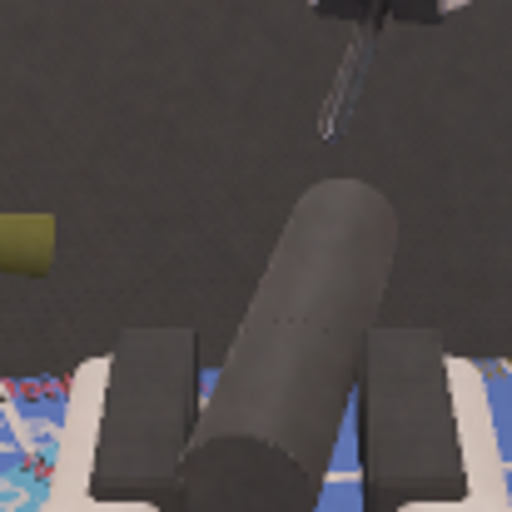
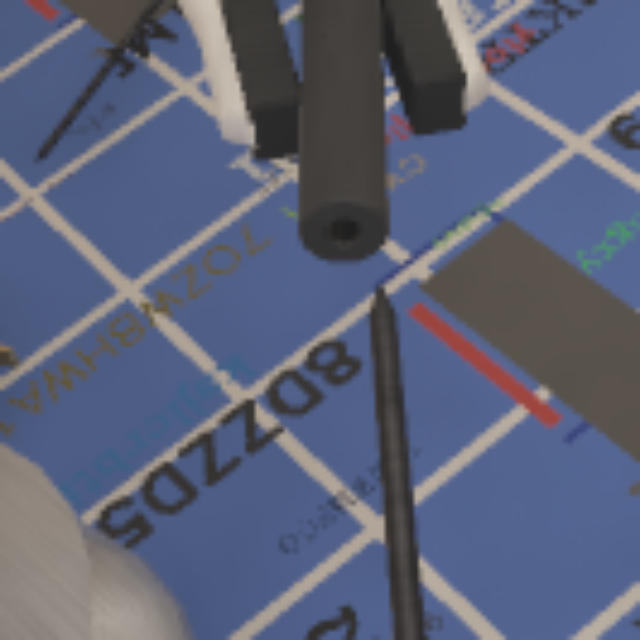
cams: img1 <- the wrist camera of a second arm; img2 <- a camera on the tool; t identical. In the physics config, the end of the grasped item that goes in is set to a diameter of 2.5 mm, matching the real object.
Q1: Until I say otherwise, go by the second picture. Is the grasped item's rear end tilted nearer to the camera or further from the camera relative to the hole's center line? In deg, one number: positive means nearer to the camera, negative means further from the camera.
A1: -2

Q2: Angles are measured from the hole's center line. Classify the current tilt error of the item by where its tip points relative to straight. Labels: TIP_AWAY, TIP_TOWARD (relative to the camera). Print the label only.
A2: TIP_TOWARD

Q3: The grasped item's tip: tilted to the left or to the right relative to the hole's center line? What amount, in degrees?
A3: Left, 2°

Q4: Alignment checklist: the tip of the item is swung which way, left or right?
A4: left

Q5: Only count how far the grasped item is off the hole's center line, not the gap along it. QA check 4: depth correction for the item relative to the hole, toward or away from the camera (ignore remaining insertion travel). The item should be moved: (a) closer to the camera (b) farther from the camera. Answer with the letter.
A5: b

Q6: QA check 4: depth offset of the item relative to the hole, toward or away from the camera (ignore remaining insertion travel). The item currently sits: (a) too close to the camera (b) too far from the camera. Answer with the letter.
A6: a
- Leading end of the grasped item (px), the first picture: (325, 142)
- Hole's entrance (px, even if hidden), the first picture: (345, 226)
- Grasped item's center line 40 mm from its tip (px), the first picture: (373, 17)
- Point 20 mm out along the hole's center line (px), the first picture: (379, 136)
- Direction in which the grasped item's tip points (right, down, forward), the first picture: [-0.16, 0.26, -0.95]
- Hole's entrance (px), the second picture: (343, 233)
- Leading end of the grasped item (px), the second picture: (380, 285)
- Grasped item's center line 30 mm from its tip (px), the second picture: (403, 567)
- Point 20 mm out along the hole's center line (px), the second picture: (346, 393)
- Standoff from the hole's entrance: 10.0 mm
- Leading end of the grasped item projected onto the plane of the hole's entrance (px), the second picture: (377, 208)
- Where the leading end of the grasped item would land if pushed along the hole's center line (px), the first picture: (305, 188)

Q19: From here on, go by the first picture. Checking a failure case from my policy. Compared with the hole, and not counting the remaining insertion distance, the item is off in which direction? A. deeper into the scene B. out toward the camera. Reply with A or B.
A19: B

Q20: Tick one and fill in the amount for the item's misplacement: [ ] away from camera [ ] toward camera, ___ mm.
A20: Toward camera, 1.7 mm

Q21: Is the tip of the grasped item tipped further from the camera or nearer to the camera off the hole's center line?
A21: Nearer

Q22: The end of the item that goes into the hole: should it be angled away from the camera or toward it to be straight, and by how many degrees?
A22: Away from the camera, 3°
